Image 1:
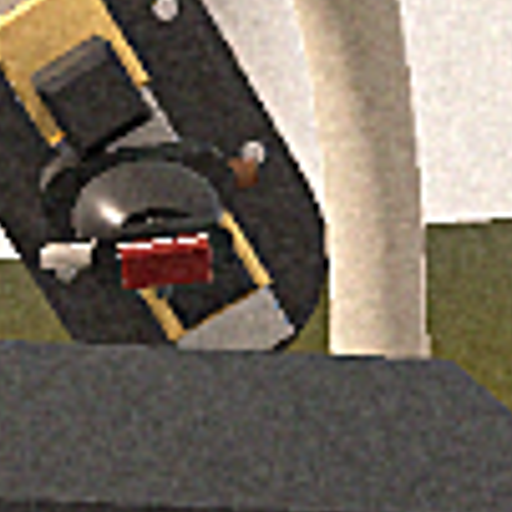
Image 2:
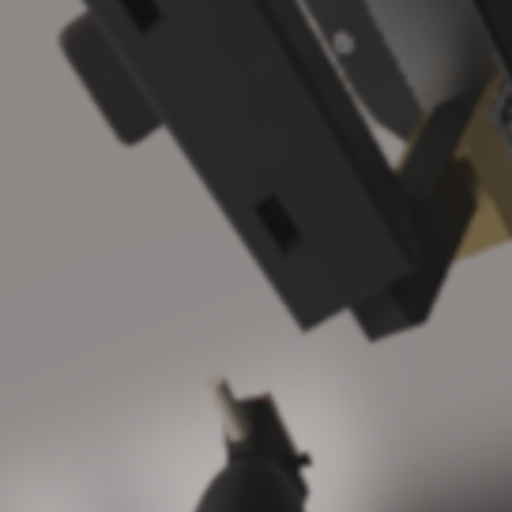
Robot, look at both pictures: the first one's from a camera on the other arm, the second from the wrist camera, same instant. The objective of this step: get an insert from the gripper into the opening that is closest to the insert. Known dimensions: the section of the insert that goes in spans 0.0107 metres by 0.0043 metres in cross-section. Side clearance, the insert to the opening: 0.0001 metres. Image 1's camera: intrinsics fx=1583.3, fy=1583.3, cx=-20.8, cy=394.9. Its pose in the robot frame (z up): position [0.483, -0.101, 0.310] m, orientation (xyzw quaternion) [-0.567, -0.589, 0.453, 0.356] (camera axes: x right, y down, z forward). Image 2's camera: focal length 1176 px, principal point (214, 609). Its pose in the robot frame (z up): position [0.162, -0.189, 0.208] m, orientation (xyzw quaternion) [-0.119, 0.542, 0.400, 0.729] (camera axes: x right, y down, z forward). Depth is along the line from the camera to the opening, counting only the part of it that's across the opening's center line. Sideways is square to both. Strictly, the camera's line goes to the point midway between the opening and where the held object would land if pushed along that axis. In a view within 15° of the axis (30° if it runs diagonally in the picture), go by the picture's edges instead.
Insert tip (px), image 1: (167, 269)
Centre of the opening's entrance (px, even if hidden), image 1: (190, 433)
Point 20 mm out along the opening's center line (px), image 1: (168, 376)
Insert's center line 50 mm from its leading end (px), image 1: (137, 192)
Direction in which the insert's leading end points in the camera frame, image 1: [-0.02, 0.31, -0.95]
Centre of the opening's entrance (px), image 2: (279, 225)
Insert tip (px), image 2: (270, 426)
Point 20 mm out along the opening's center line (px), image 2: (278, 270)
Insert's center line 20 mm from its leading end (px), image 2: (260, 509)
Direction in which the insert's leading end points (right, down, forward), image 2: [0.10, -0.65, 0.76]
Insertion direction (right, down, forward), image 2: [0.05, -0.62, 0.78]
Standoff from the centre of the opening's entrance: 62.5 mm
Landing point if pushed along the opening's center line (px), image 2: (275, 251)
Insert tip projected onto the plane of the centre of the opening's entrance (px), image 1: (236, 398)
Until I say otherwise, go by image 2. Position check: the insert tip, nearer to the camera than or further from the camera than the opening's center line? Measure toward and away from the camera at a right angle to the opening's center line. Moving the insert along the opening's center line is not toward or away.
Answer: Further
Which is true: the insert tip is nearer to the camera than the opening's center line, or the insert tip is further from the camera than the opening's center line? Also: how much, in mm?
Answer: Further, 4.9 mm
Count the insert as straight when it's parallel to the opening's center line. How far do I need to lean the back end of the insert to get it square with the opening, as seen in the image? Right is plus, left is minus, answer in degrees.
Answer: 3°
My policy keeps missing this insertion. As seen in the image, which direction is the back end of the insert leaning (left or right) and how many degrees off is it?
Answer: Left, 3 degrees
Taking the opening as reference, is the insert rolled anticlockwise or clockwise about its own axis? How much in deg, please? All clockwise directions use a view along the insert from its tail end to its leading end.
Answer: Clockwise, 9°
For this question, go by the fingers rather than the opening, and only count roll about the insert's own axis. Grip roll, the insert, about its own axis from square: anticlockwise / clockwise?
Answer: Anticlockwise
